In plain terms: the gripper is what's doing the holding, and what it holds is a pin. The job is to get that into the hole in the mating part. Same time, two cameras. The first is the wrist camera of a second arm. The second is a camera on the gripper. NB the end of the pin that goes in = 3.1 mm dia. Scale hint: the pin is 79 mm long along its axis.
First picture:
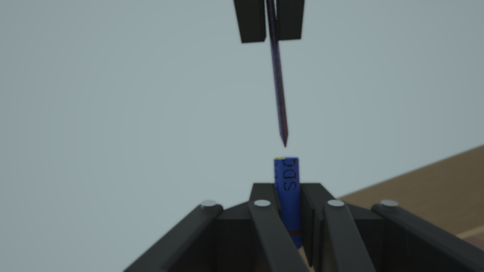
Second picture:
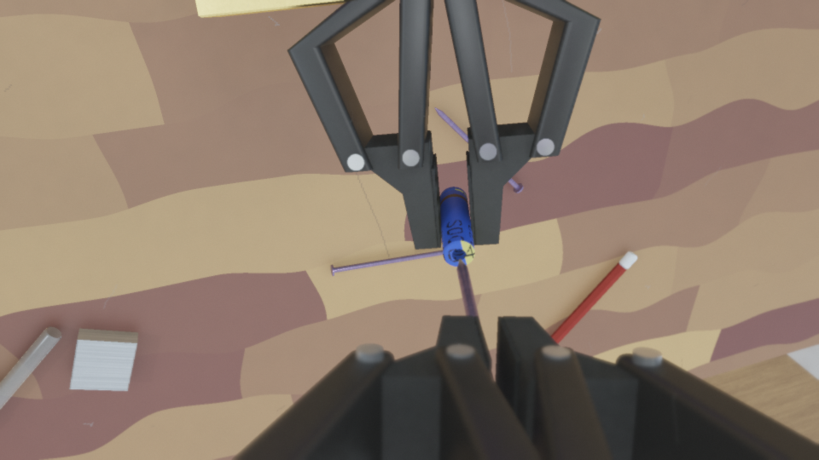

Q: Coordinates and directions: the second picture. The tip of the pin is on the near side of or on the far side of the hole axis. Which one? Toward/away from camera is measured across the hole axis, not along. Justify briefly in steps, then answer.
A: The second picture: tip at (460, 259), hole at (458, 254)
The first picture: tip at (285, 147), hole at (286, 157)
Let g be the gap along the axis, d the offset away from the second picture's camera, and s the offset to the right in the second picture
s ≈ 0.2 mm
In the second picture it looks 1.2 mm out along the axis: 0.58 g + 0.82 d = 1.2
In the first picture it looks 3.4 mm out along the axis: 1.0 g + 0.03 d = 3.4
Solving: g = 3.4 mm, d = -1.0 mm
Answer: Near side

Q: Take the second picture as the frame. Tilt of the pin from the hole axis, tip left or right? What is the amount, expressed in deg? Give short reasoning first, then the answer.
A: Tip at (460, 259)
10 mm back along its center line: (465, 282)
If it were straight, that would be at (462, 282)
The difference has a component of 2.6 px right
At about 3.98 px/mm, that's 2.6 / 3.98 = 0.7 mm
Its rear end leans asin(0.7 / 10) = 4° that way, so its tip points left
Answer: Left, 4°
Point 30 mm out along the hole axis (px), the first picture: (282, 72)
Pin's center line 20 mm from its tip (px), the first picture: (279, 90)
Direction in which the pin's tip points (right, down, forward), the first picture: [0.10, 0.99, -0.04]
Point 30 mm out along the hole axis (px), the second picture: (466, 329)
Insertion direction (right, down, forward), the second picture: [0.01, -0.54, 0.84]
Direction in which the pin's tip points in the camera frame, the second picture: [-0.05, -0.54, 0.84]
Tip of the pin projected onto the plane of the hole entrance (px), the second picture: (459, 251)
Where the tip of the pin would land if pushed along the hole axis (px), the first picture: (285, 157)
